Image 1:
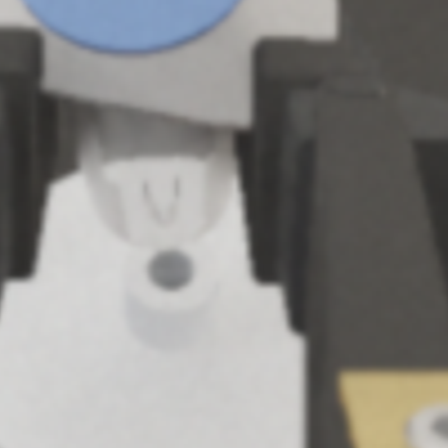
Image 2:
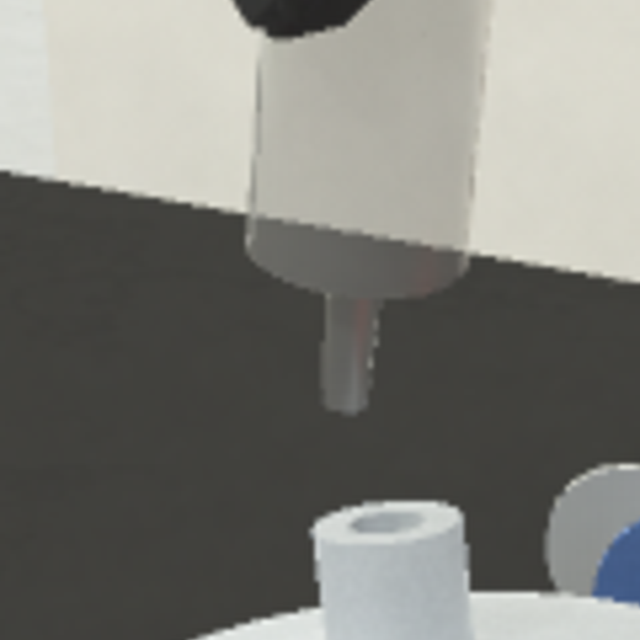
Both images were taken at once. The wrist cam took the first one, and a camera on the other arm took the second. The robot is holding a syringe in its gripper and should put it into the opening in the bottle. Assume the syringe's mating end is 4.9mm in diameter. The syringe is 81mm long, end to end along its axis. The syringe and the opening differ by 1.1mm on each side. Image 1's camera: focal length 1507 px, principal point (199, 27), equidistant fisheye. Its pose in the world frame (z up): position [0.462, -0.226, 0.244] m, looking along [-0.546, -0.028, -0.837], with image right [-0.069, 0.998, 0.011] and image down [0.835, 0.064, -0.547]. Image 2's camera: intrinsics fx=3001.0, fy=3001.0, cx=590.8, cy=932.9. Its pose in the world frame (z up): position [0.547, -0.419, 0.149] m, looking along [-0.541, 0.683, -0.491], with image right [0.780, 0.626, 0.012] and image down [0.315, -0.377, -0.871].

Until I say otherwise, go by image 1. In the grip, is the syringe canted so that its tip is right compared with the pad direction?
yes

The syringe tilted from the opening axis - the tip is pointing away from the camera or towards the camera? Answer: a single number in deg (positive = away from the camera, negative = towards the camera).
16

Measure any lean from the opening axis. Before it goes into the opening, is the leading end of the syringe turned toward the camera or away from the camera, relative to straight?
away

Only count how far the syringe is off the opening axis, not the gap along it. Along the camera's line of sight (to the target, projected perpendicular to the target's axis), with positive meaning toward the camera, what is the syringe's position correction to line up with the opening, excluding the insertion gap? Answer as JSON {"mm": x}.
{"mm": 2.4}

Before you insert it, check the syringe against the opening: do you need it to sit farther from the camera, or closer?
Closer

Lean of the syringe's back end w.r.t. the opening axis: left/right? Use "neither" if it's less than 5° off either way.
neither

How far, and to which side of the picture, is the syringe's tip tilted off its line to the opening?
3° to the right

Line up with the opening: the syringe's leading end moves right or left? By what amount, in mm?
right, 1.3 mm

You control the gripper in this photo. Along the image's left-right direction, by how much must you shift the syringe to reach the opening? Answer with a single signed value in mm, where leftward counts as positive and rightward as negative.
-1.3 mm

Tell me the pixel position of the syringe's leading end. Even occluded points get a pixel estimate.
(164, 212)

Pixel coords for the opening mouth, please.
(170, 269)

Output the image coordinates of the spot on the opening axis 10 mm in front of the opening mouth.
(172, 231)

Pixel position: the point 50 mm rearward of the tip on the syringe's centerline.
(147, 69)

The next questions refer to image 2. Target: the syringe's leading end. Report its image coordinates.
(344, 402)

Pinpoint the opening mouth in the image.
(387, 522)

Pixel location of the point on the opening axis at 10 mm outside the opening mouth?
(375, 412)

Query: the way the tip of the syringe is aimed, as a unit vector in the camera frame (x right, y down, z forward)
[-0.12, 0.81, 0.58]

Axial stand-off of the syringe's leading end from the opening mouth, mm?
11.0 mm

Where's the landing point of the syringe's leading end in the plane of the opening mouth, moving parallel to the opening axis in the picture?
(358, 523)

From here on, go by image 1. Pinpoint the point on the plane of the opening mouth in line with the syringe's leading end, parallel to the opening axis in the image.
(162, 255)

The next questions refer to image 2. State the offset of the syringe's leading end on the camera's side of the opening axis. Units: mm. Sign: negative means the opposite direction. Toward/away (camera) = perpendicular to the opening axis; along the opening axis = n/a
-0.6

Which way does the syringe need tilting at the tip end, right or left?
Right
